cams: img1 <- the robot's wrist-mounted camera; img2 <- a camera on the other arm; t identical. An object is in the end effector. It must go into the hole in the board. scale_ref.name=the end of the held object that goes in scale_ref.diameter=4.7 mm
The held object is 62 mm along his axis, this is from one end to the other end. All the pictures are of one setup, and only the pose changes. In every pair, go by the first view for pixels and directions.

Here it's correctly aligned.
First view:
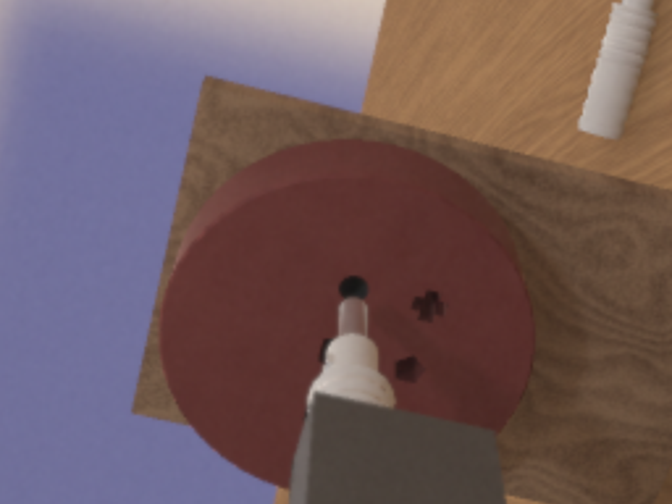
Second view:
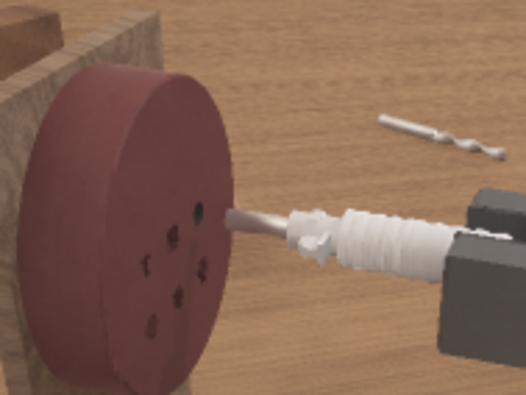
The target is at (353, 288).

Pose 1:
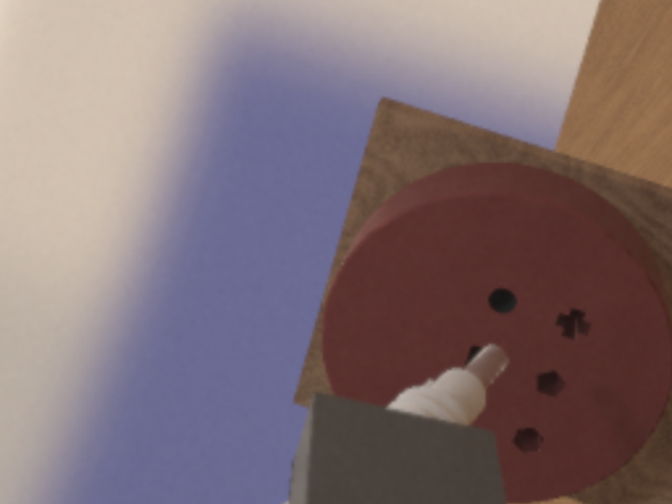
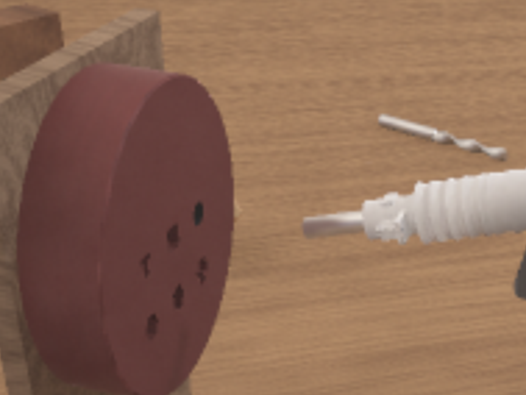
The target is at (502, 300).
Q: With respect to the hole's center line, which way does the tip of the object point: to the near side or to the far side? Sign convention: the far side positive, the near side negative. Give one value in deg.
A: 3

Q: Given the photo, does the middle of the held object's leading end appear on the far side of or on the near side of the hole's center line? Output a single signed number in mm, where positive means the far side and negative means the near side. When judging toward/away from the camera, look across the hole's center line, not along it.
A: -1.6

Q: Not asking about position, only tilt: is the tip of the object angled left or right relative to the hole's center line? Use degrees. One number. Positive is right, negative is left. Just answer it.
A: 17
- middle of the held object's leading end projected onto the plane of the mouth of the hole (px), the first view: (505, 293)

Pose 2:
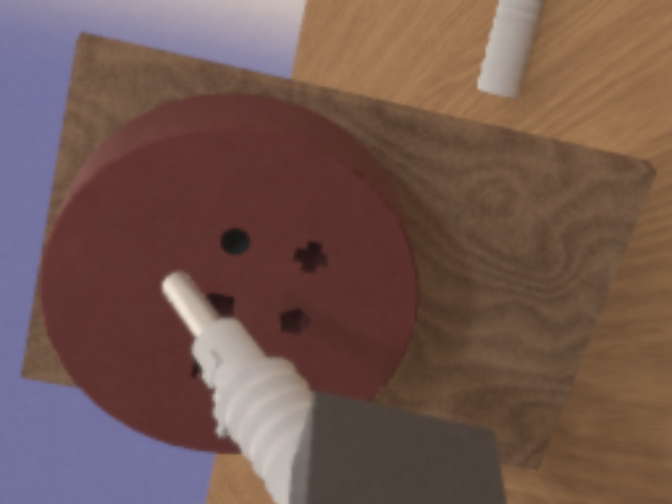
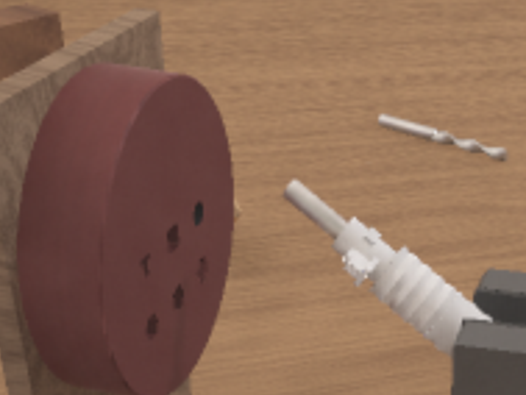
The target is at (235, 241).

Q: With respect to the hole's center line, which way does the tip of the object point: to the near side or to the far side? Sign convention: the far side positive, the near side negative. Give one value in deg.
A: -7

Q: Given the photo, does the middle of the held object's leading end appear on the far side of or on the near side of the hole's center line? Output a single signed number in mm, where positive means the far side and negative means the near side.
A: -2.0

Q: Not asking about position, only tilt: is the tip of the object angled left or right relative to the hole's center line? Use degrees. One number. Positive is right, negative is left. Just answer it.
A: -31
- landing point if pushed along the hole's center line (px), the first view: (187, 224)
